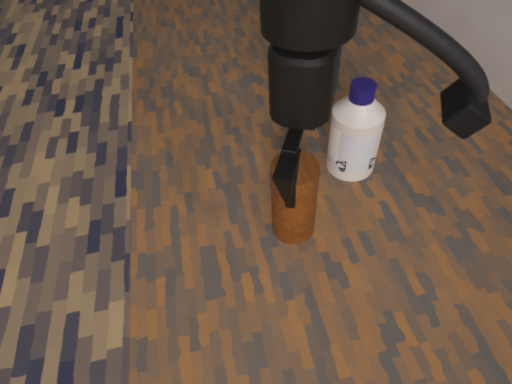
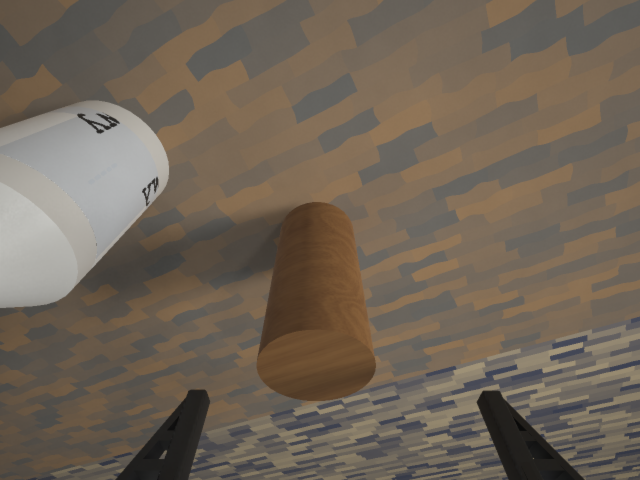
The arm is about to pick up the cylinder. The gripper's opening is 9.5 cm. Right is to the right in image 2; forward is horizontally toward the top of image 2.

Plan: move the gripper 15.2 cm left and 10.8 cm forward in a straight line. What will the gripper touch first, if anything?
The bottle
